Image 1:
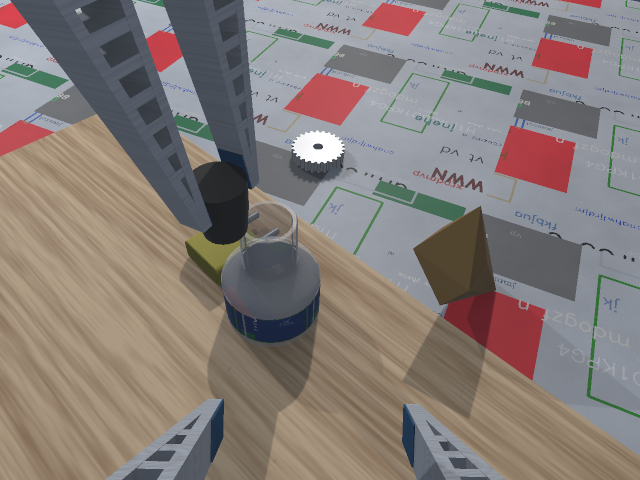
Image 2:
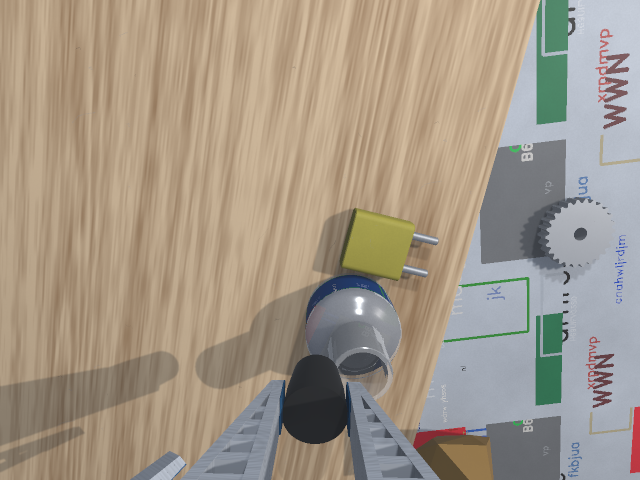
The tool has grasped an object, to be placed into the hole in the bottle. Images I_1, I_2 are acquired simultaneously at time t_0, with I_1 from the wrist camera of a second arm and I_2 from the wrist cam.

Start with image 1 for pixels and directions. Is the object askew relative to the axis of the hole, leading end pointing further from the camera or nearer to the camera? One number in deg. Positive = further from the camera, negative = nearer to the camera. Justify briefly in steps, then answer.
Leading end at (225, 227)
20 mm back along its center line: (218, 192)
If it were straight, that would be at (219, 191)
The difference has a component of 0.6 px nearer to the camera
At about 1.76 px/mm, that's 0.6 / 1.76 = 0.3 mm
Its tail end leans asin(0.3 / 20) = 1° that way, so its leading end points further from the camera
So: 1
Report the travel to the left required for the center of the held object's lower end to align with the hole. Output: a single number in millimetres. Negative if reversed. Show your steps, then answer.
Leading end at (225, 227), hole at (267, 220)
Gap along the axis ≈ 9.5 mm
Pushed straight in, it lands at (227, 242)
Its miss has a component of 42.1 px to the left
Scale that way ≈ 2.31 px/mm
Offset = 42.1 / 2.31 = 18.2 mm
So: -18.2
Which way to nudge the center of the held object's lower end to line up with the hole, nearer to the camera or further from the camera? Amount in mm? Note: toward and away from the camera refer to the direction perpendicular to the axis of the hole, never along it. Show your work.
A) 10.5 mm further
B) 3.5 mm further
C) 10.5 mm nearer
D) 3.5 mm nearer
Image 1: leading end at (225, 227), hole at (267, 220)
Image 2: leading end at (316, 375), hole at (362, 376)
Let g be the gap along the axis, d the offset away from image 1's camera, and s the offset to the right in image 1
s ≈ -18.2 mm
In image 1 it looks -1.7 mm out along the axis: 0.7 g + 0.72 d + 0.04 s = -1.7
In image 2 it looks -3.8 mm out along the axis: 0.53 g - 0.43 d + 0.73 s = -3.8
Solving: g = 9.4 mm, d = -10.5 mm
So: A
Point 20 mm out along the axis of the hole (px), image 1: (265, 187)
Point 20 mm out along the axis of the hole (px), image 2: (368, 404)
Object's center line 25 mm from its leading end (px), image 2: (314, 414)
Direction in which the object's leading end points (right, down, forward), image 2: [0.00, -0.24, 0.97]
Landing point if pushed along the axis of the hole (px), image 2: (315, 363)
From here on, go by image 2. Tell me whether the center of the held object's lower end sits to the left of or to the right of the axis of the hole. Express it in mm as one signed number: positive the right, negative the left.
-19.1
